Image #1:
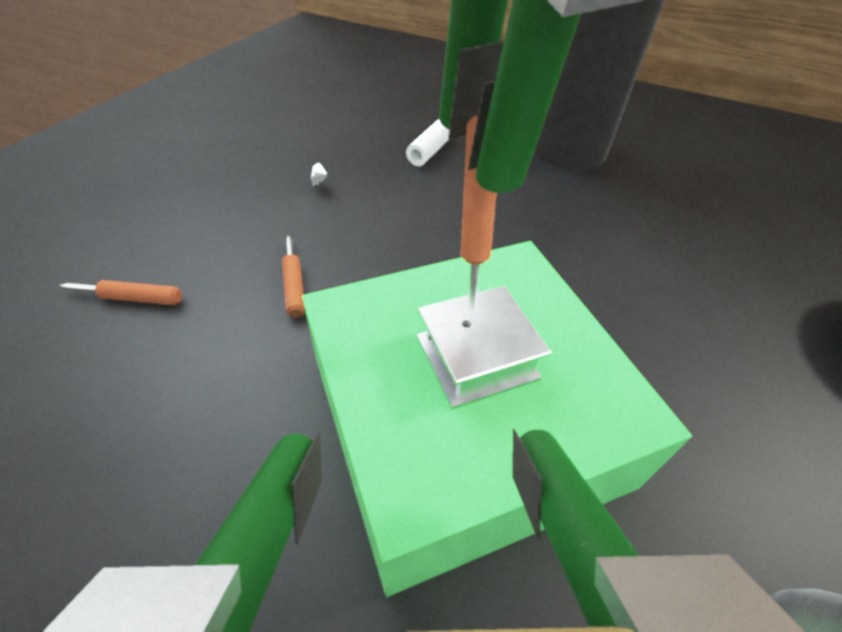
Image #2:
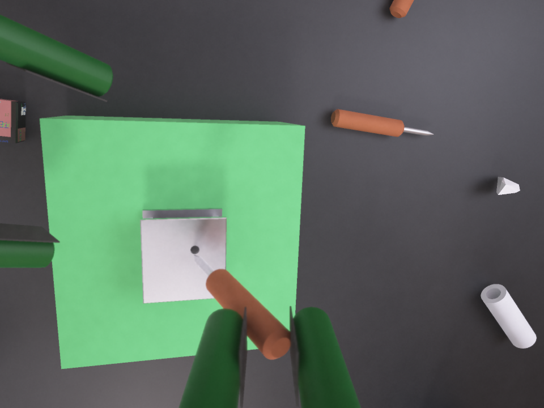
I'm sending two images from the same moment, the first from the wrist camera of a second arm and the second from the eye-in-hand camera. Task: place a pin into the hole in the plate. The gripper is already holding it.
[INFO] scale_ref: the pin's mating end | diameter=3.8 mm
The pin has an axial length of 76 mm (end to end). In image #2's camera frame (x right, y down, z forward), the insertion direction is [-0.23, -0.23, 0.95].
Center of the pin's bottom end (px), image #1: x=471, y=319
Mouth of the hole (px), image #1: x=466, y=323
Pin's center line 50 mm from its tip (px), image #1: x=479, y=196
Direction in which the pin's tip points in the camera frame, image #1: [-0.01, 0.87, 0.49]
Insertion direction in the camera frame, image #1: [-0.04, 0.66, 0.75]
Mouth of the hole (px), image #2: x=194, y=249
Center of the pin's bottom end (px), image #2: x=193, y=255
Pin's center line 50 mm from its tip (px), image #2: x=243, y=308
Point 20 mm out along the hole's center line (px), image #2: x=197, y=265
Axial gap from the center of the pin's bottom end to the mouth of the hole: 3.1 mm
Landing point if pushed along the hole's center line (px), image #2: x=193, y=253
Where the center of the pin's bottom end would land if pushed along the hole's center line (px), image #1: x=470, y=324
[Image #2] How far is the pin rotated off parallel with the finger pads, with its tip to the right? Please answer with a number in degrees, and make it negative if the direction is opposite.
-30
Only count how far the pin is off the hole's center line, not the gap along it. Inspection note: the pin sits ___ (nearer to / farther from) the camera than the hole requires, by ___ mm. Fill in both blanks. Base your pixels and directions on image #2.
Farther from, 1.4 mm
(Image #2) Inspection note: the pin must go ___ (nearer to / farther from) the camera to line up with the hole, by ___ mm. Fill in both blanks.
Nearer to, 1.4 mm
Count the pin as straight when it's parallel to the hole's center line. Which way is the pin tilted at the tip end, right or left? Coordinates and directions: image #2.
Left
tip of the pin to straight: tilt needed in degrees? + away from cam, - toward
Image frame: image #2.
+8°
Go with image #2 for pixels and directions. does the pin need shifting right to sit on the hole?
yes
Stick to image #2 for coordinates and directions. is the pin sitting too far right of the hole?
no
